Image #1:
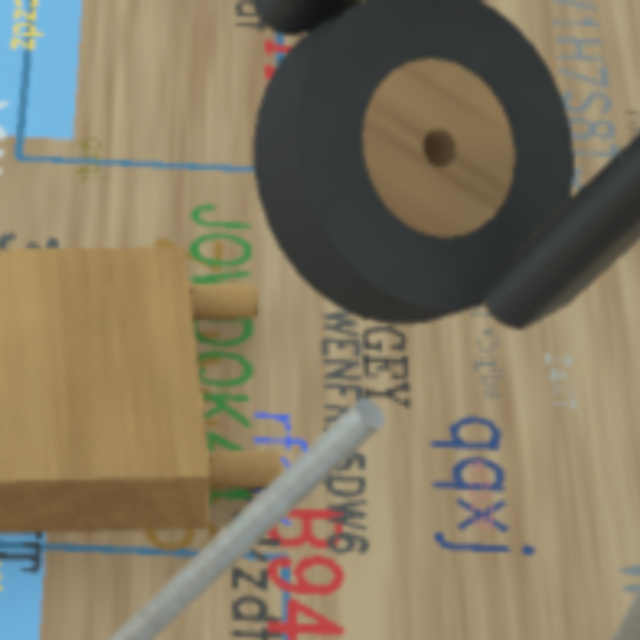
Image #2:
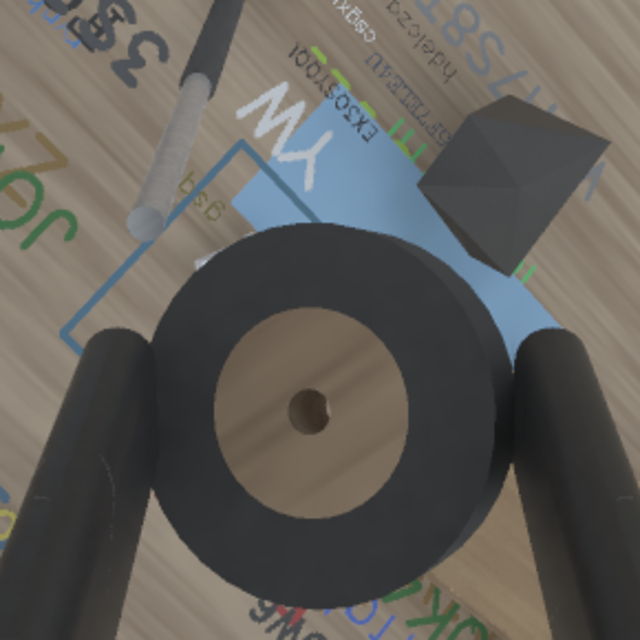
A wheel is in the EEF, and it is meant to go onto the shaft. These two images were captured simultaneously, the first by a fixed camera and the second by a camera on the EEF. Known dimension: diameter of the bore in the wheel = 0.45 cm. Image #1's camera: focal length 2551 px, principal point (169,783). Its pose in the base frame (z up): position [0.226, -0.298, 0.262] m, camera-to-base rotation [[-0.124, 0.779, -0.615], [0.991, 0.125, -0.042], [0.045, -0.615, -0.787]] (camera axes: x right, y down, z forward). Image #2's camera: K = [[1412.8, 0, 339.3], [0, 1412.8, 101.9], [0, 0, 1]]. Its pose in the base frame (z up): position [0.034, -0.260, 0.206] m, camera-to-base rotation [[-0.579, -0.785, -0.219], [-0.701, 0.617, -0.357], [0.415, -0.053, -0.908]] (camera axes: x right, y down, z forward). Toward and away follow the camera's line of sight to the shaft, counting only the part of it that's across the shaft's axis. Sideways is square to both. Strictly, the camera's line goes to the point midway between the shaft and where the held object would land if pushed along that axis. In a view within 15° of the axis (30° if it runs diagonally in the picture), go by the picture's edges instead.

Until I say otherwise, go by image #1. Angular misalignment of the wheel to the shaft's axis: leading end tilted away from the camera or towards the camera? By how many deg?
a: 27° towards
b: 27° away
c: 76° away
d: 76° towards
b
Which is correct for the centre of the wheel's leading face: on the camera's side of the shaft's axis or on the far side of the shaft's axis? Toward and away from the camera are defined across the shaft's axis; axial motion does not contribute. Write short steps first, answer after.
Image #1: leading end at (388,169), shaft at (370,412)
Image #2: leading end at (345,405), shaft at (145,223)
Let g be the gap along the axis, d the offset away from image #1's camera, and s the offset downward in image #1
s ≈ -19.0 mm
In image #1 it looks 21.4 mm out along the axis: 0.81 g + 0.58 d + 0.02 s = 21.4
In image #2 it looks 26.8 mm across the axis (right is positive): 0.53 d - 0.85 s = 26.8
Solving: g = 12.5 mm, d = 20.1 mm
Answer: far side
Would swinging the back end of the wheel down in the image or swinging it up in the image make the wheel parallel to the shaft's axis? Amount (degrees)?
14° up
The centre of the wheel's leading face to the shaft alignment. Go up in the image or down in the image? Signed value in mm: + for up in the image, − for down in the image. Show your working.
Leading end at (388,169), shaft at (370,412)
Gap along the axis ≈ 12.5 mm
Pushed straight on, it lands at (327,233)
Its miss has a component of 157.1 px up in the image
Scale that way ≈ 8.25 px/mm
Offset = 157.1 / 8.25 = 19.0 mm
Answer: -19.0
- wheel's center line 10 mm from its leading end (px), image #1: (432,151)
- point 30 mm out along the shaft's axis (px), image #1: (532,259)
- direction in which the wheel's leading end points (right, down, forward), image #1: [-0.43, 0.00, 0.90]
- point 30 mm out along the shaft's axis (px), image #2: (102,338)
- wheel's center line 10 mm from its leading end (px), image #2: (314,410)
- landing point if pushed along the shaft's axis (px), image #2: (345,354)
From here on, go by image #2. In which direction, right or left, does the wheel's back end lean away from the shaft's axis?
left
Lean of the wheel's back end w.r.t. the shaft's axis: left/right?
left
